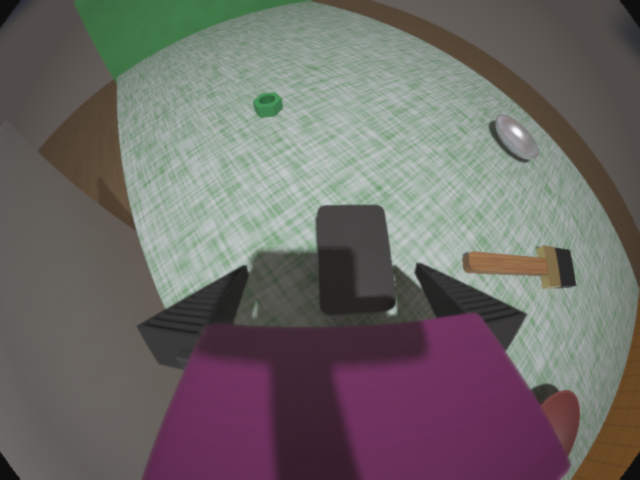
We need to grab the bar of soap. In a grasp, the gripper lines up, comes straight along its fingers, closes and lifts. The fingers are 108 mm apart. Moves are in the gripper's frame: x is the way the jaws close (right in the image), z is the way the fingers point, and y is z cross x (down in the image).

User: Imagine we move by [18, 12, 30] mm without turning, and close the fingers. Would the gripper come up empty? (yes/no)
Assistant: no

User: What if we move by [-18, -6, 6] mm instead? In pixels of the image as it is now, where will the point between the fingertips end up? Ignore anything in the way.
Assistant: [303, 256]

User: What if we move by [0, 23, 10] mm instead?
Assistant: [331, 291]

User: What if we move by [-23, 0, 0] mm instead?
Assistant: [295, 270]

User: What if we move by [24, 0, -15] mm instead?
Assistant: [377, 282]

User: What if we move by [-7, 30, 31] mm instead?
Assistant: [321, 282]

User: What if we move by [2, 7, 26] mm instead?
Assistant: [334, 260]

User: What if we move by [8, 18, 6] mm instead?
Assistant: [344, 287]

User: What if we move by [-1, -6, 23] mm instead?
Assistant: [329, 246]
